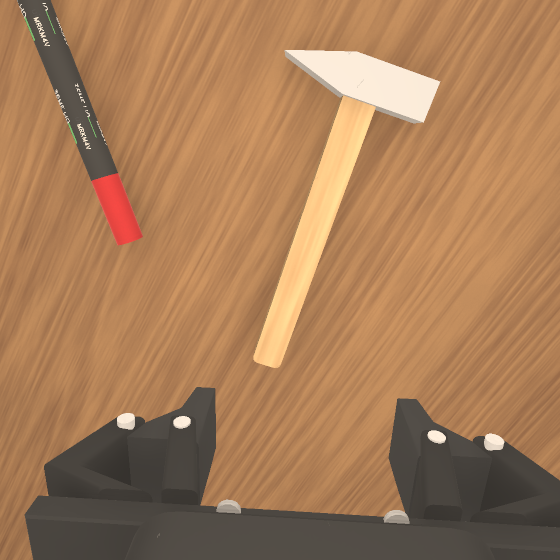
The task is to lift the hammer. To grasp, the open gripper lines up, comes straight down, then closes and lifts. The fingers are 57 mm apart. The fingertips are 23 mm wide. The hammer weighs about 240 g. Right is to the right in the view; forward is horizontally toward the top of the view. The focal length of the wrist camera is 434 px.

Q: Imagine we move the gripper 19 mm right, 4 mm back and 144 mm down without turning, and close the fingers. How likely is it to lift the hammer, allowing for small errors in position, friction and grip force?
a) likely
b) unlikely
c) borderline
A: b

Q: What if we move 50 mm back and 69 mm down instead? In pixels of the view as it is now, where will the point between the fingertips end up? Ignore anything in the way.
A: (299, 421)

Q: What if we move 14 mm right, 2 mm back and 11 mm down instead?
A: (344, 410)

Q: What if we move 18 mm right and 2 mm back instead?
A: (359, 429)

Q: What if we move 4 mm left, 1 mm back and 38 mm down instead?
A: (292, 366)
